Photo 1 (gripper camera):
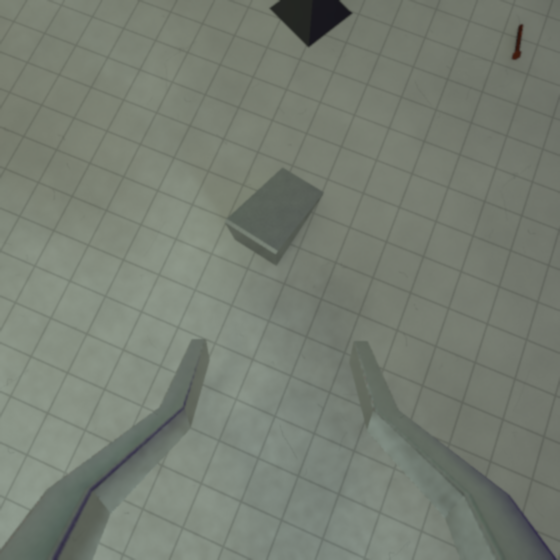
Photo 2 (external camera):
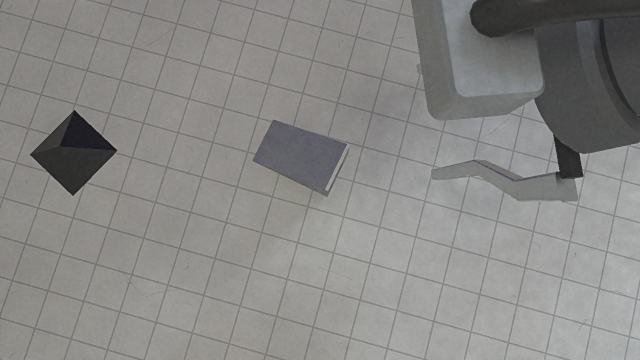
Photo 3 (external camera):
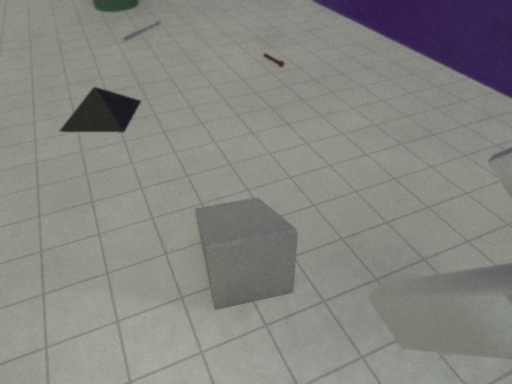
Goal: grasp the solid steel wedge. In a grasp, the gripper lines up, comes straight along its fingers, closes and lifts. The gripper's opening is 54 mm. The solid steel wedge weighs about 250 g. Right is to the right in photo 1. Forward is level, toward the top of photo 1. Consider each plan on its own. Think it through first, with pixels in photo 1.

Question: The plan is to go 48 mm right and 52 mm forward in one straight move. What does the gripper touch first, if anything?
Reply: Path of the gripper's tip: (279, 351) to (399, 218)
Height above the table: 62 mm to 62 mm
Nothing is in the way.
Answer: Nothing

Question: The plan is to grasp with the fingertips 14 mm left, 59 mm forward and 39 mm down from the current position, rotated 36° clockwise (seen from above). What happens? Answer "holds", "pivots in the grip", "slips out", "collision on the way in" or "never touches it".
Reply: Open fingertips: (215, 202) and (293, 260)
Their height above the table: 22 mm
Way in: clear.
The fingers overlap it by 13 mm from their tips.
Width at the pads: 30 mm
Once gripped, the pads press on it head-on.
Weight: about 250 g
Center of mass: (272, 220)
The pads can hold that.
Answer: holds

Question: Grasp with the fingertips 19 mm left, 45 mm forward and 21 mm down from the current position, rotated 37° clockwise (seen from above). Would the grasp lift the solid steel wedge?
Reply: Open fingertips: (195, 213) and (284, 282)
Their height above the table: 41 mm
Way in: clear.
Between the pads: nothing. They close 10 mm short of it.
Answer: No
